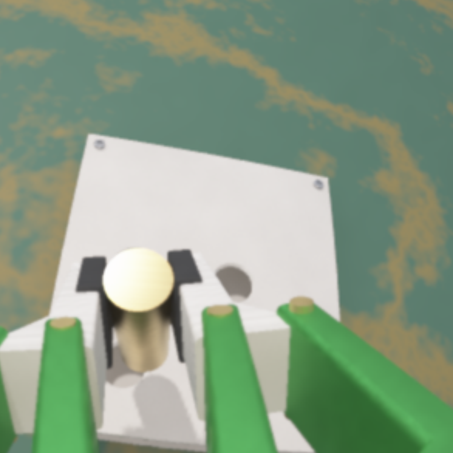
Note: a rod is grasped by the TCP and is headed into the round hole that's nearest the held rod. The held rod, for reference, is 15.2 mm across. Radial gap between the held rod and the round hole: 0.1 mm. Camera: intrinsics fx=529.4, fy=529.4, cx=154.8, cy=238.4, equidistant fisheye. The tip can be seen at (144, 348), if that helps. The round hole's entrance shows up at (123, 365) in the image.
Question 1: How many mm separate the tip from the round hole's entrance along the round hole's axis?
18 mm
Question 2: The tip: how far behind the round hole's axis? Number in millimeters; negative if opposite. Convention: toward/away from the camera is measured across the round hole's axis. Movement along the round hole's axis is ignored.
2
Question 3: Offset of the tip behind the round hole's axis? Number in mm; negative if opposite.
2
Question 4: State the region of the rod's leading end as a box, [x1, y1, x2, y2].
[119, 325, 169, 372]
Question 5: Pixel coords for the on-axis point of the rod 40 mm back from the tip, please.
(139, 295)
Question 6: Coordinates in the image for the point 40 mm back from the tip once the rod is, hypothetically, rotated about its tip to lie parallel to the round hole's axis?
(166, 296)
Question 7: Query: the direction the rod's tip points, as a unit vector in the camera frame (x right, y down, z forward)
[0.01, 0.50, 0.87]
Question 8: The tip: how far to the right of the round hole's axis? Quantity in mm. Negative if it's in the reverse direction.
4
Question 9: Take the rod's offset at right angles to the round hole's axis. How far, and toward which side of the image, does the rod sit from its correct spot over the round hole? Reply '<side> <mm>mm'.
right 4mm
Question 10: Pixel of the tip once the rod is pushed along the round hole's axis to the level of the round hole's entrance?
(137, 365)
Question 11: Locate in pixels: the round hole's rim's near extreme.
(115, 385)
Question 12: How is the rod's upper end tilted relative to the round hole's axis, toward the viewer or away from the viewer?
Toward
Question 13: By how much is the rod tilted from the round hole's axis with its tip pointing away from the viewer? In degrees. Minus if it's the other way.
3.0
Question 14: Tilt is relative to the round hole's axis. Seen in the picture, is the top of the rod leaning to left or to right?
left
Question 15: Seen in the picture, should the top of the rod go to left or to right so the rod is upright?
right
